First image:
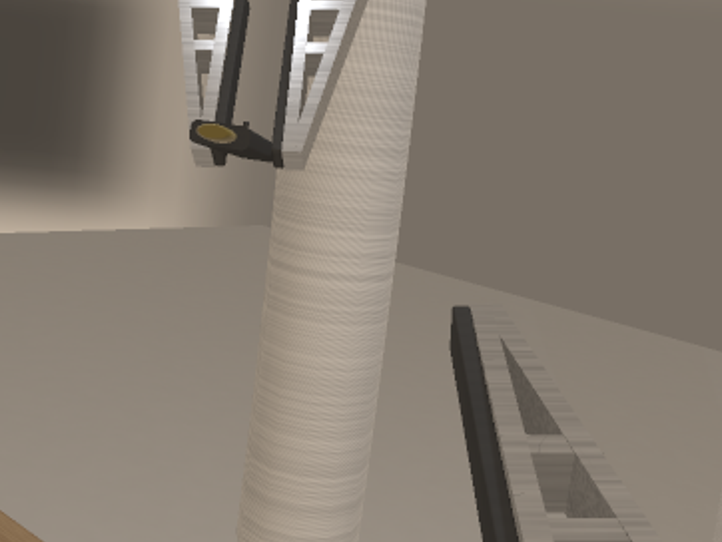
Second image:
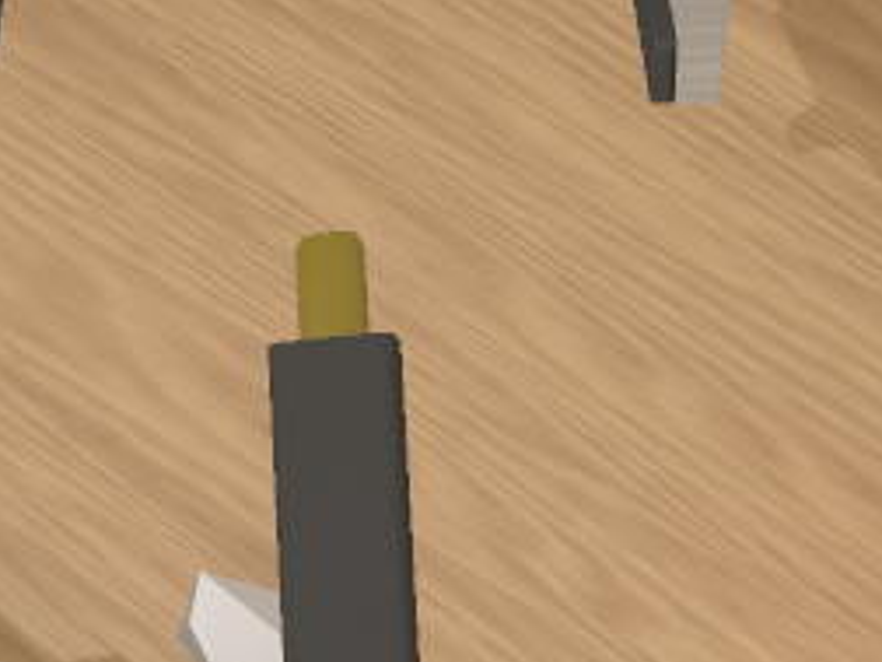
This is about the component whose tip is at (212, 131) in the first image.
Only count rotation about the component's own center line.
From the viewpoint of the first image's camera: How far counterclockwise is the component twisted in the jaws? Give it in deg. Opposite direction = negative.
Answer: -7
